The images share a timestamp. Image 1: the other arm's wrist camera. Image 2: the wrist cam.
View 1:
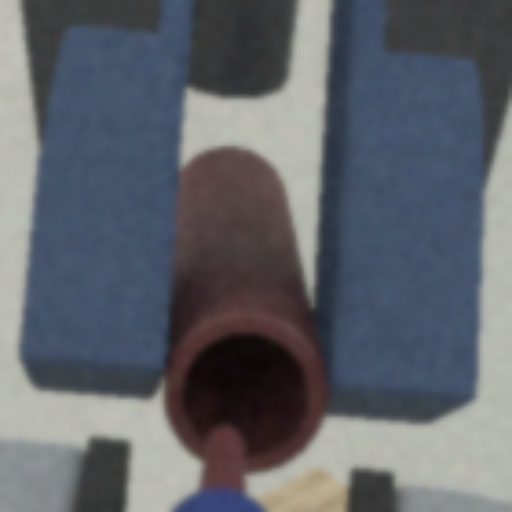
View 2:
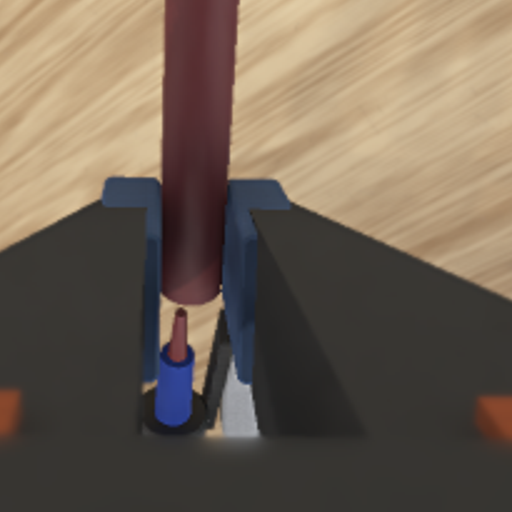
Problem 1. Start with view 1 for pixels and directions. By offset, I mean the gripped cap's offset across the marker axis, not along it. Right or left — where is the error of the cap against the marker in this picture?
Right

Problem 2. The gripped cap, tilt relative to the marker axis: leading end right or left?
Right

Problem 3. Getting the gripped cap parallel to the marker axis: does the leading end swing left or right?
Left

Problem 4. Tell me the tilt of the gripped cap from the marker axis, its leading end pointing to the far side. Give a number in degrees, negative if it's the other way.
-9
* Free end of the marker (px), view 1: [224, 442]
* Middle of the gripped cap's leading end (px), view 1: [245, 394]
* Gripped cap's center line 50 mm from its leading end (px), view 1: [229, 214]
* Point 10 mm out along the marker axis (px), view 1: [228, 367]
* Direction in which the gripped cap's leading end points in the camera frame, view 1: [-0.03, 0.08, -1.00]
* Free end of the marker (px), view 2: [181, 312]
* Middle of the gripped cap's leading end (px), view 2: [190, 287]
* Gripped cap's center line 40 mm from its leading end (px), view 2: [199, 66]
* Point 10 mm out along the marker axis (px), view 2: [184, 271]
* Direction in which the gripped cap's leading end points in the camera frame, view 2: [-0.02, 0.82, 0.58]
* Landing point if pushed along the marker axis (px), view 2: [187, 312]
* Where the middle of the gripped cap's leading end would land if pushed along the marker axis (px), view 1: [243, 443]
